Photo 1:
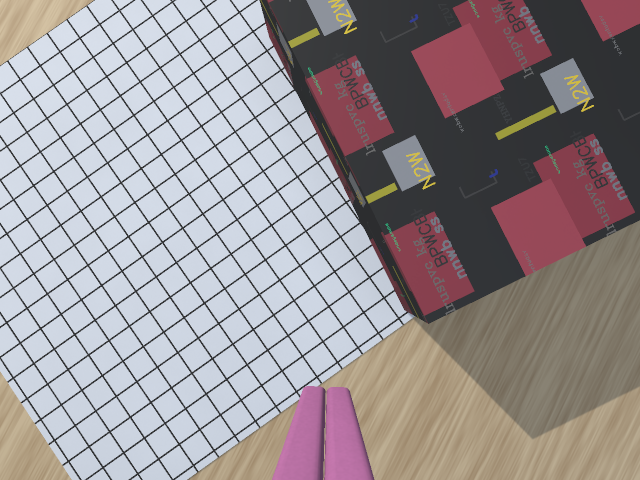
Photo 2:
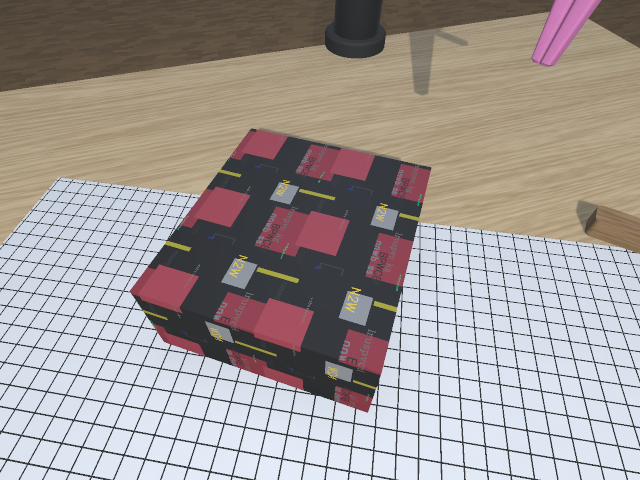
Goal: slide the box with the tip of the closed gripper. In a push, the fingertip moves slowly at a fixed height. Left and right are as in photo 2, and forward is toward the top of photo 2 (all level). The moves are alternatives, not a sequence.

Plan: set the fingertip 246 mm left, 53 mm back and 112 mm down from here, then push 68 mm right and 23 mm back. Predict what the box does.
It slides, and turns counterclockwise by about 20° (seen from above).

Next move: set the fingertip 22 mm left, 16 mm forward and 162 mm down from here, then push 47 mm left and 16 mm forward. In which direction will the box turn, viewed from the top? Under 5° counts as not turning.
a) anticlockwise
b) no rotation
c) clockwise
a

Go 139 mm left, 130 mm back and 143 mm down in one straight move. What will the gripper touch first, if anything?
The box
